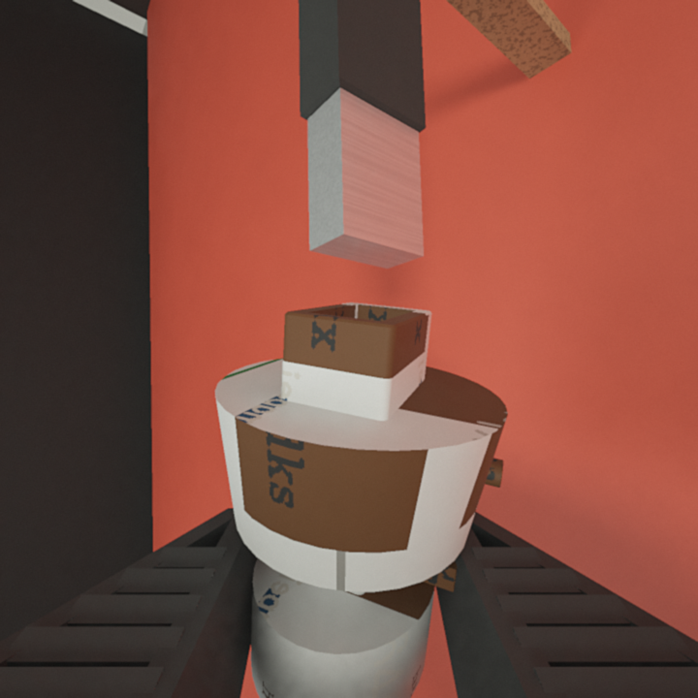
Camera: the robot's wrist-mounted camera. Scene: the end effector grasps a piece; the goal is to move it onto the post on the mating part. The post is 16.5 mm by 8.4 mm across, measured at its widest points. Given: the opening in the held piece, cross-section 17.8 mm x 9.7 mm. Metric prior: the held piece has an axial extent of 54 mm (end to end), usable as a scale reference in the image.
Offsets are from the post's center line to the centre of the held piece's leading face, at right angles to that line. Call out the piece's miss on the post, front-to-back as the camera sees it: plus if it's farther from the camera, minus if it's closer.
-5.6 mm

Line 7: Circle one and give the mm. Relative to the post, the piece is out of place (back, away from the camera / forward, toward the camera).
Forward, toward the camera, 5.6 mm

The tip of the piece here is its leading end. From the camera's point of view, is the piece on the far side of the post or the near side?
The near side

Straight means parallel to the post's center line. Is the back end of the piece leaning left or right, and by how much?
Left, 6°

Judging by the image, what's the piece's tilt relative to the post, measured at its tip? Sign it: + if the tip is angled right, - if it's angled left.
6°

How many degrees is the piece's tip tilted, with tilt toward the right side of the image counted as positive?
6°

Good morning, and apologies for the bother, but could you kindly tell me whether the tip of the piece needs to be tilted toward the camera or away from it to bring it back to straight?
Away

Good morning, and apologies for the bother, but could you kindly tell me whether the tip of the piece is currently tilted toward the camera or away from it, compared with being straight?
Toward
